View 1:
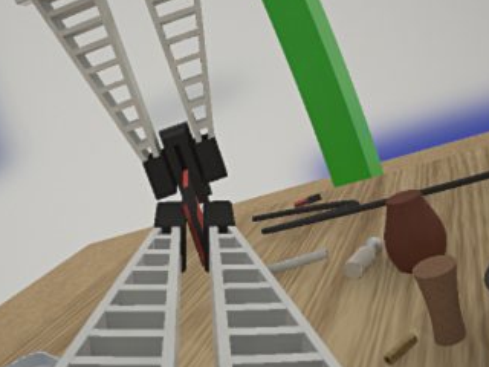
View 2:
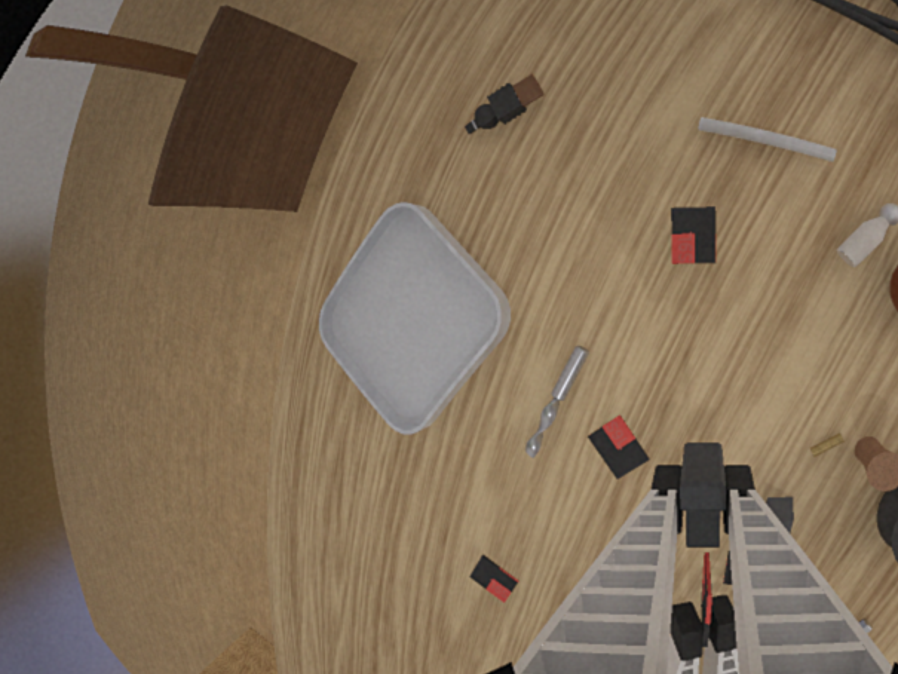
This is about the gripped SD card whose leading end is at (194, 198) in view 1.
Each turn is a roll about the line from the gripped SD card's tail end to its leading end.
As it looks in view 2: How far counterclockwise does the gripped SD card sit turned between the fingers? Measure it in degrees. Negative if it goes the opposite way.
-16.1

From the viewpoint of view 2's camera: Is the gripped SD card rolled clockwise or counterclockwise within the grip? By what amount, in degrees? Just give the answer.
16.1° clockwise

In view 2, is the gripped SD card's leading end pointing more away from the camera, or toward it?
toward
